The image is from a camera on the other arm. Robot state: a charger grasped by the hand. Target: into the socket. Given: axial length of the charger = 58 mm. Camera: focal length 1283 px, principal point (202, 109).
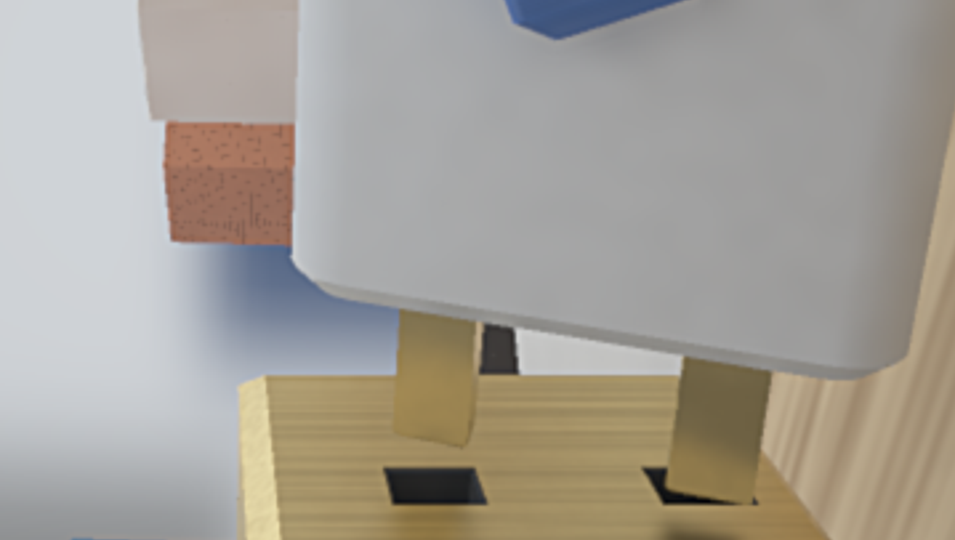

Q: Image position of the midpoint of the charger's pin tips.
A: (566, 459)

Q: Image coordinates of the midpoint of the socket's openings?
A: (566, 485)

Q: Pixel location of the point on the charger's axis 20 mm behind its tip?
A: (589, 235)

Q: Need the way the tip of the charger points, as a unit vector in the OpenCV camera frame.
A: [-0.01, 0.95, 0.30]

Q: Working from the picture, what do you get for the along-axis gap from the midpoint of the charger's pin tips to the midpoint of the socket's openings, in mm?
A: 3

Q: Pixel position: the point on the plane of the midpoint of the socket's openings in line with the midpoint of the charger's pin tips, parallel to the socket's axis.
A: (563, 485)

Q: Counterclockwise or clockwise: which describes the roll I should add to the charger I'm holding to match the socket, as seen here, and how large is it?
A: Counterclockwise, 21°.

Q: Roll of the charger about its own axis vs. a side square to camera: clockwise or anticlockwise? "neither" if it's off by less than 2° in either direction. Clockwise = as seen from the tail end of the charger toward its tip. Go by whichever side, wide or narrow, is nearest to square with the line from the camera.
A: Clockwise

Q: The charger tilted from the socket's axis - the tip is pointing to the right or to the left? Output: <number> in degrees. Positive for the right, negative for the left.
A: 0

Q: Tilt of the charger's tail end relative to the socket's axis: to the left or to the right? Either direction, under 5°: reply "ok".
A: ok

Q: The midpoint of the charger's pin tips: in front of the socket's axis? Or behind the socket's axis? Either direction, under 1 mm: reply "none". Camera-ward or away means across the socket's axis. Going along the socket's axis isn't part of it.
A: none

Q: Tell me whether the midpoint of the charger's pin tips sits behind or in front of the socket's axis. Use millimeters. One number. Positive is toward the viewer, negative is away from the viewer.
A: 0

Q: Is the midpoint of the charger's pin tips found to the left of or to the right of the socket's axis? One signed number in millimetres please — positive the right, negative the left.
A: 0
